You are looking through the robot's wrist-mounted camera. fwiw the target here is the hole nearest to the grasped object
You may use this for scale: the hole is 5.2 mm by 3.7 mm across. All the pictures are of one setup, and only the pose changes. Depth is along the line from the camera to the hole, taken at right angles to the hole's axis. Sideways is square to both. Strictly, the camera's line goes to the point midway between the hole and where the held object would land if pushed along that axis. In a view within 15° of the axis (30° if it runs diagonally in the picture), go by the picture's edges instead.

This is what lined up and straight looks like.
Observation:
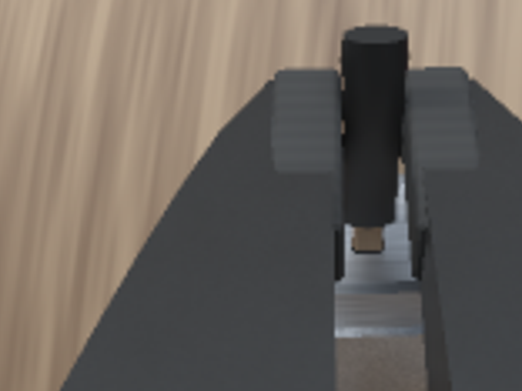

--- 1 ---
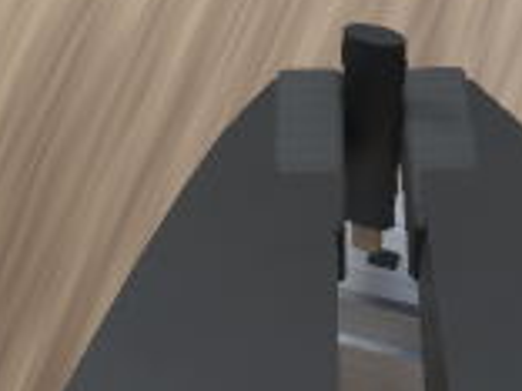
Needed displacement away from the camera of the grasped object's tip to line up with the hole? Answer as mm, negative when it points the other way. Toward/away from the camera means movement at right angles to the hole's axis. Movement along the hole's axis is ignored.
-0.4

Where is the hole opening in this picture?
(383, 258)

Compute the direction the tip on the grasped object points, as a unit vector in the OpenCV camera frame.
[-0.01, 0.79, 0.62]

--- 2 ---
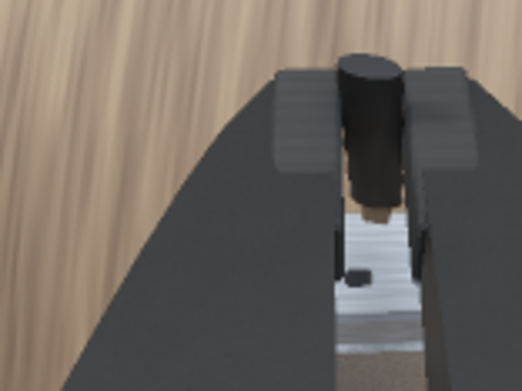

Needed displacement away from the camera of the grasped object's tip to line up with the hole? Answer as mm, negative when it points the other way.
0.5

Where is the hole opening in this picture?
(358, 277)

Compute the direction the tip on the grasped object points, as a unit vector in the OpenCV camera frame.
[0.05, 0.62, 0.78]

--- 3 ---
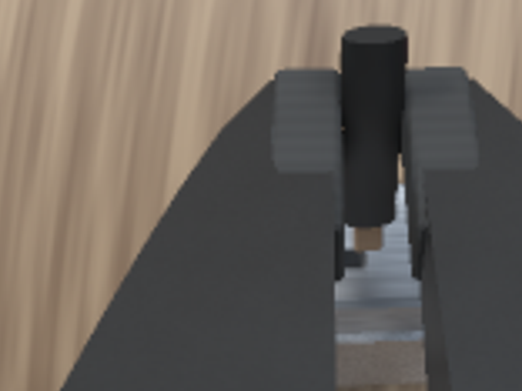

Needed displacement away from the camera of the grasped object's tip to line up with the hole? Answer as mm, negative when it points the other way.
0.0

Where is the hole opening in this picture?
(352, 258)

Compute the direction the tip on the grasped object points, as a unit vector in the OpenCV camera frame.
[-0.01, 0.79, 0.62]

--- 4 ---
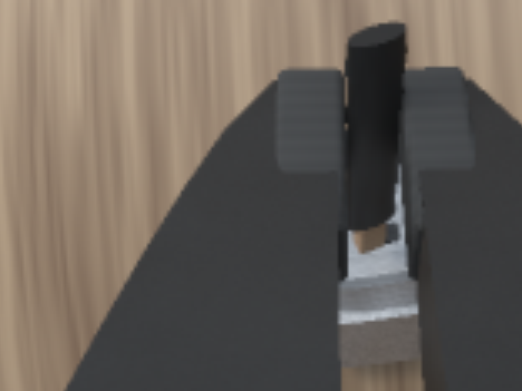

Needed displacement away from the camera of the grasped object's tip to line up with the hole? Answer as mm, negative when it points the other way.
3.1

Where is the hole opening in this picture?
(385, 233)

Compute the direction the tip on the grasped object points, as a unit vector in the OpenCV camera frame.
[-0.01, 0.79, 0.62]

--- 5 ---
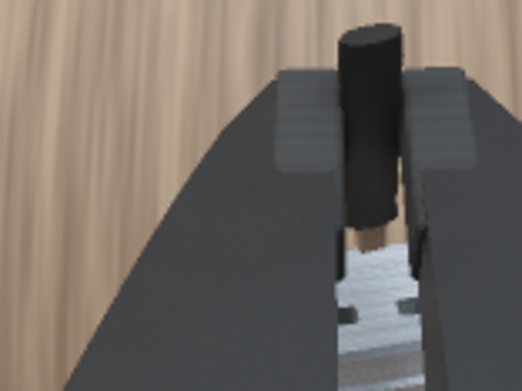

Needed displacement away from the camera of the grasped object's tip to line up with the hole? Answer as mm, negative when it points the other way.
-1.1

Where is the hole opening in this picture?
(343, 316)

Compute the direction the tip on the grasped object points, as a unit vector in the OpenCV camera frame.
[0.02, 0.79, 0.62]
